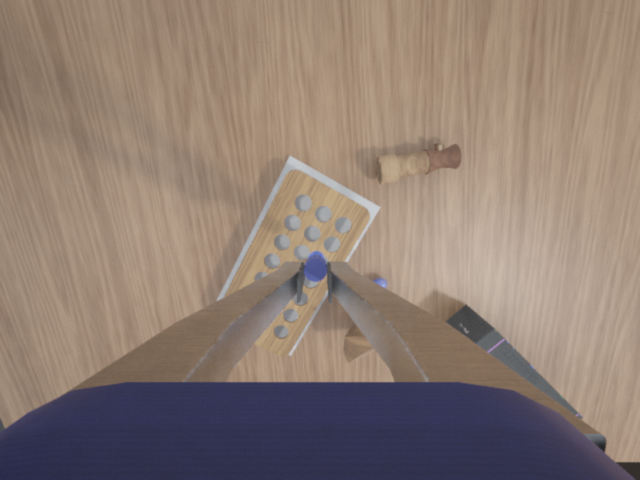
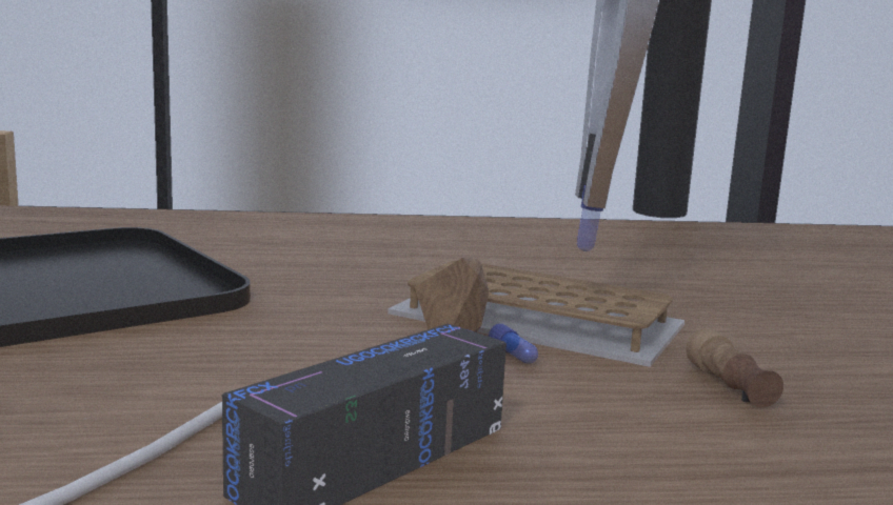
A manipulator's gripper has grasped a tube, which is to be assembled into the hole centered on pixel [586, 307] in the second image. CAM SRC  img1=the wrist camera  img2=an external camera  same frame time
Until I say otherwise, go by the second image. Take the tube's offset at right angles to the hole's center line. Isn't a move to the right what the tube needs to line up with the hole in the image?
Yes
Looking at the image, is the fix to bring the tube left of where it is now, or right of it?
The fix is to bring it right.
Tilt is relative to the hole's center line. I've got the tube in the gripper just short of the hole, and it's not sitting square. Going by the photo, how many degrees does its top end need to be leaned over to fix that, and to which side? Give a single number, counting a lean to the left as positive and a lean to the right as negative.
5°
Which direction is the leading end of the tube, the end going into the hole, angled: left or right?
left
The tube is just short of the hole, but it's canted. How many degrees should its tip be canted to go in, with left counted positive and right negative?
-5°
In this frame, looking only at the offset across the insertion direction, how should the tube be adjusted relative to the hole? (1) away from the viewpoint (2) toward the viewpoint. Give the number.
2
